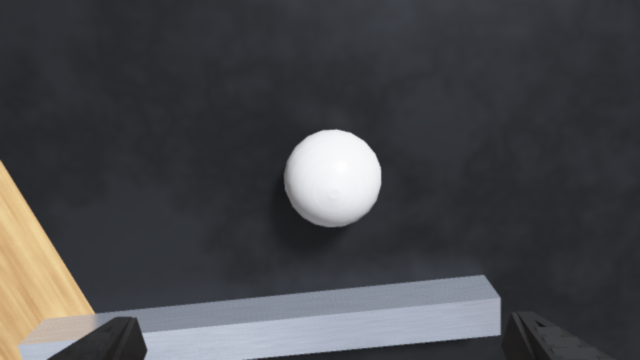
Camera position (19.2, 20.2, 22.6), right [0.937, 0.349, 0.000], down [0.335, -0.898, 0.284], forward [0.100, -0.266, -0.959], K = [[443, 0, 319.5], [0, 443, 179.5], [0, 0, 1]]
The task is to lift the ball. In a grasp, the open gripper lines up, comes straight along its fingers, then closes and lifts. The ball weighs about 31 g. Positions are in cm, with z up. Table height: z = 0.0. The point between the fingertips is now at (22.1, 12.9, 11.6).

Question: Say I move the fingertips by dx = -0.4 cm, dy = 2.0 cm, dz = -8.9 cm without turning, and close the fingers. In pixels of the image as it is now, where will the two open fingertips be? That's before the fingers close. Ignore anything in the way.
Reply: (217, 180) and (441, 177)

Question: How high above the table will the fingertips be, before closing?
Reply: 2.7 cm

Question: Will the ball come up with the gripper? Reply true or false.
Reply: true

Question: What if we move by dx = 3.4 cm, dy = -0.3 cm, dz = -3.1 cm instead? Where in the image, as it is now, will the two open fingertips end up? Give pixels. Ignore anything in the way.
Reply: (265, 316) and (552, 312)
